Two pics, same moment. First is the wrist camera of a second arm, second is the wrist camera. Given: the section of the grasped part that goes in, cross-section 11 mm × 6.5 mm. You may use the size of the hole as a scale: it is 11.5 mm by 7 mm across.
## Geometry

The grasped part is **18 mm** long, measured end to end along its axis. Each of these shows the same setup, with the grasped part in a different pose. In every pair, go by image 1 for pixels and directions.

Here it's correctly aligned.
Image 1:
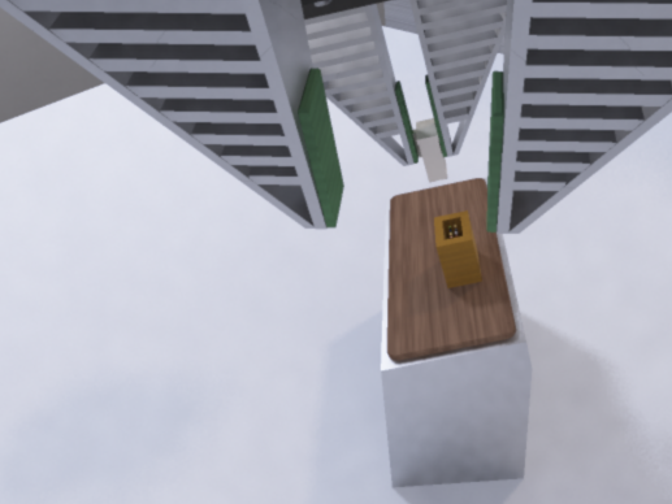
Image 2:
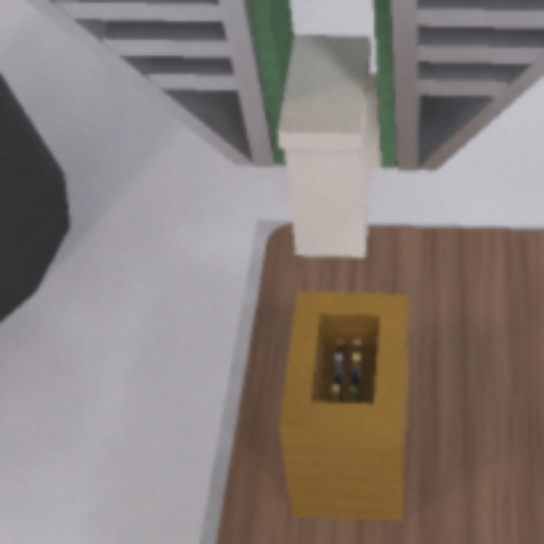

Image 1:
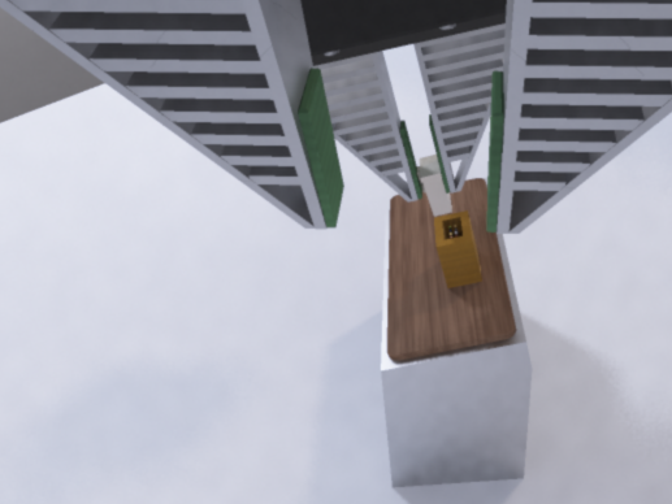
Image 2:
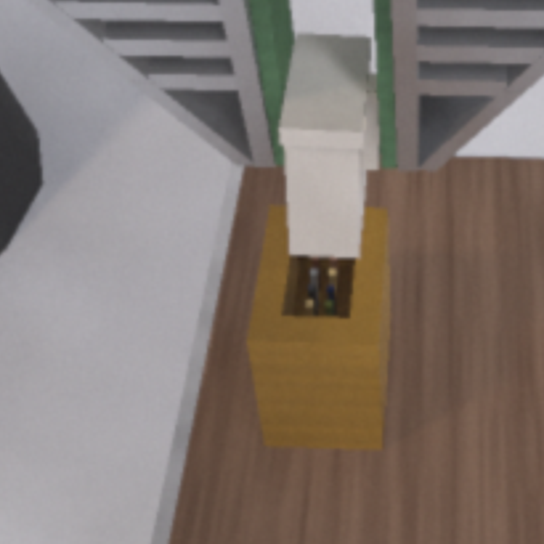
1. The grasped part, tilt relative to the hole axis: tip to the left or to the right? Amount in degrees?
2 degrees right
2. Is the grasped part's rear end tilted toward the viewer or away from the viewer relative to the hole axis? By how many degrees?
1 degree toward
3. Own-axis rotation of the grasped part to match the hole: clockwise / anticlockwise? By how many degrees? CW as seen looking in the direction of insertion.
0 degrees
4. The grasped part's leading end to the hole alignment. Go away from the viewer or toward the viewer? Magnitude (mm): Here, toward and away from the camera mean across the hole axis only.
1.0 mm toward
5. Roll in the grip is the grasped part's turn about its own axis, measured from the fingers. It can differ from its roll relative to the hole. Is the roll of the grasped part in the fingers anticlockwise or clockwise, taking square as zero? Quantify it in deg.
0 degrees
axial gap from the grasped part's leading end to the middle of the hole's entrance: 10.1 mm

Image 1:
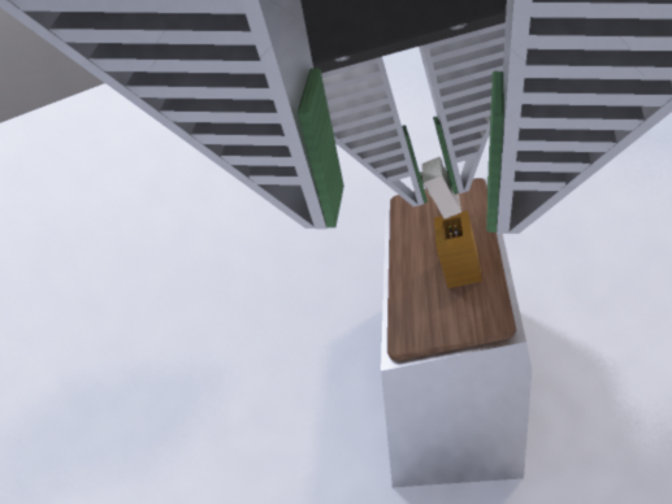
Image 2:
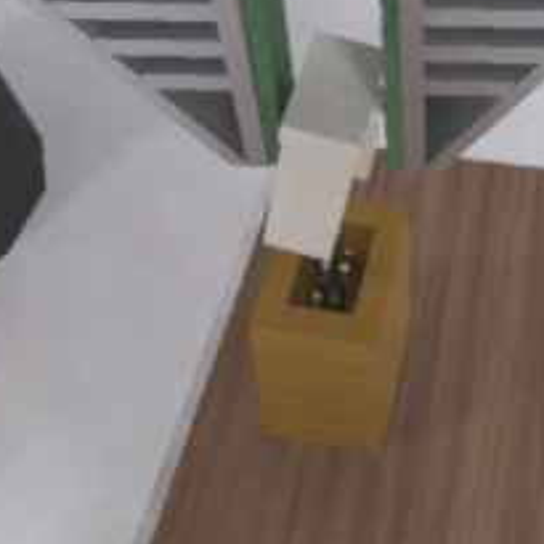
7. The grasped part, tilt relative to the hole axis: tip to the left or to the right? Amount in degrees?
12 degrees right
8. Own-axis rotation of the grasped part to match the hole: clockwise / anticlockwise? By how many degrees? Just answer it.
0 degrees
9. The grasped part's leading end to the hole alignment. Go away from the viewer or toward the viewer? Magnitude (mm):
0.4 mm toward
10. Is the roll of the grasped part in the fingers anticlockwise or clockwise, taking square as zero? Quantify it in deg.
8 degrees clockwise
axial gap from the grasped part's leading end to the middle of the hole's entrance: 8.9 mm

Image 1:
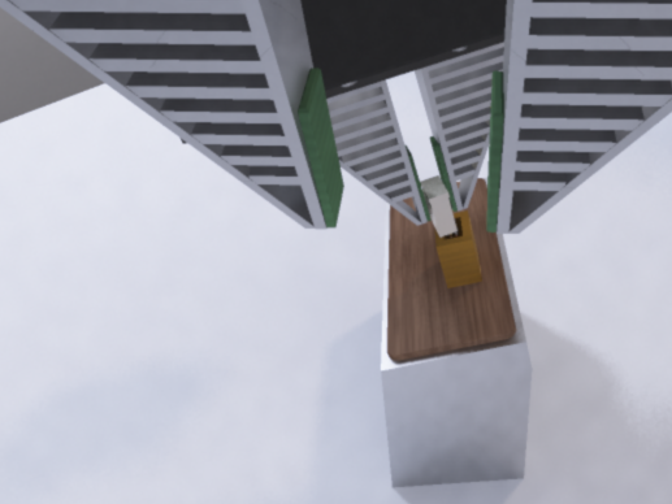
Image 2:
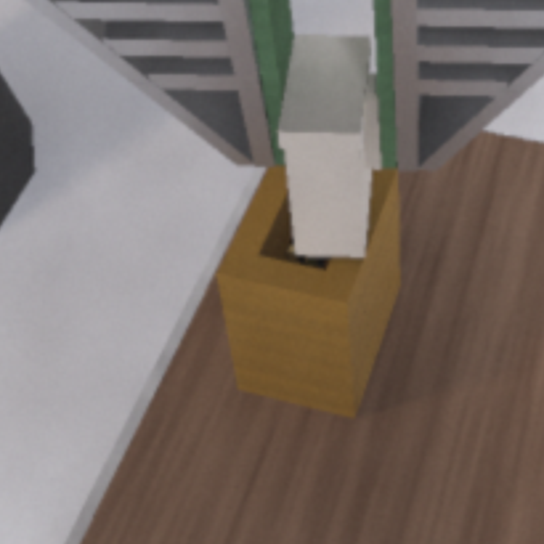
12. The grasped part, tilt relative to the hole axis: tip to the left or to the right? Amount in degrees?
0 degrees
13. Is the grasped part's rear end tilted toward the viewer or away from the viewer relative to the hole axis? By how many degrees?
0 degrees
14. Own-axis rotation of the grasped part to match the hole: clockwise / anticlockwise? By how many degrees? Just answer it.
13 degrees clockwise
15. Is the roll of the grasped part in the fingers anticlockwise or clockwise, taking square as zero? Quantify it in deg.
0 degrees
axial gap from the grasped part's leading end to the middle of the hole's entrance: 1.6 mm

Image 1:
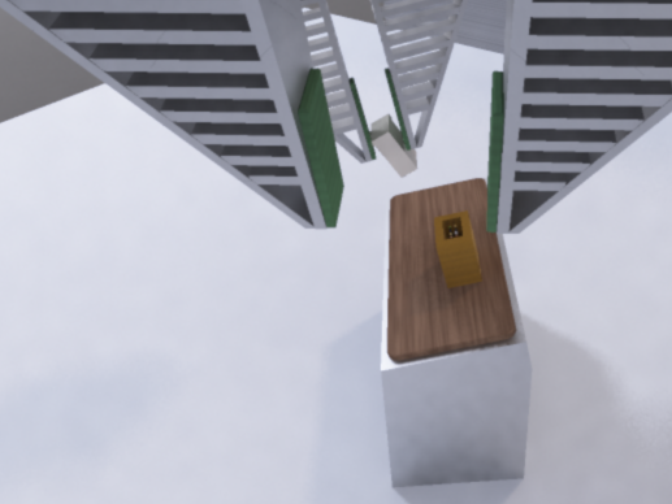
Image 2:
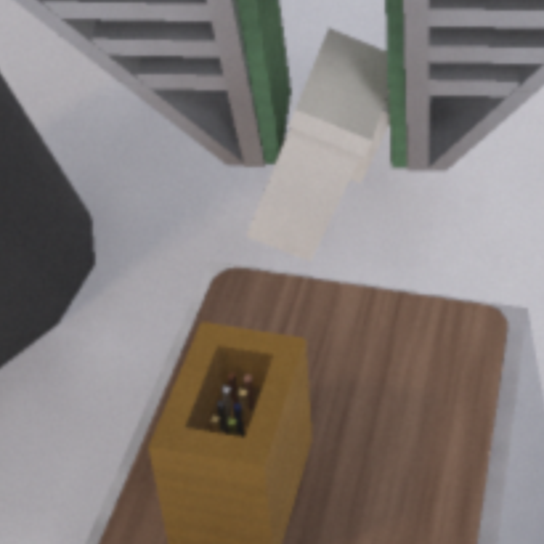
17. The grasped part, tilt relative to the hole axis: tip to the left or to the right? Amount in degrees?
20 degrees right
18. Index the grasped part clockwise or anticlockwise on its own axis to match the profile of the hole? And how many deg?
0 degrees
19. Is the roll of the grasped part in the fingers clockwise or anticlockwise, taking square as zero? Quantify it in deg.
8 degrees clockwise
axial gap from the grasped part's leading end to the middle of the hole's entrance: 29.9 mm

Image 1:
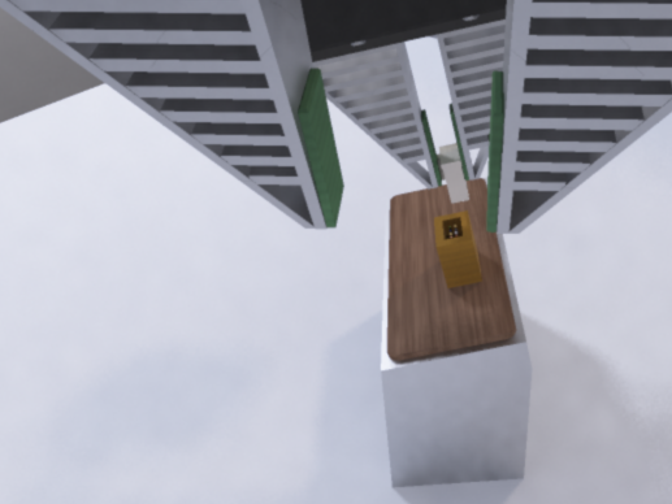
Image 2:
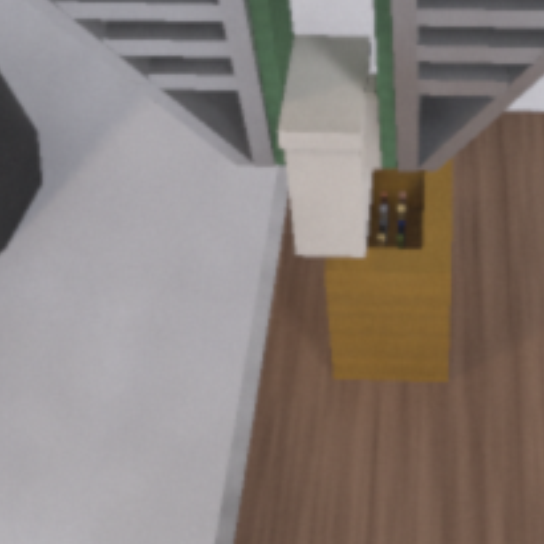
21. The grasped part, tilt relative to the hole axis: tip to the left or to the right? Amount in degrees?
0 degrees
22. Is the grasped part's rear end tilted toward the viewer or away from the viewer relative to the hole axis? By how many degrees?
0 degrees
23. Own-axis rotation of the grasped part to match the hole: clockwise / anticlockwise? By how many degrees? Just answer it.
0 degrees
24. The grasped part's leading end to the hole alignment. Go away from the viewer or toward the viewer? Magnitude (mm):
8.0 mm toward
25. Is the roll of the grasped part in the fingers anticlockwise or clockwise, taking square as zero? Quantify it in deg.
0 degrees
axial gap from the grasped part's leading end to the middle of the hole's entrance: 8.5 mm
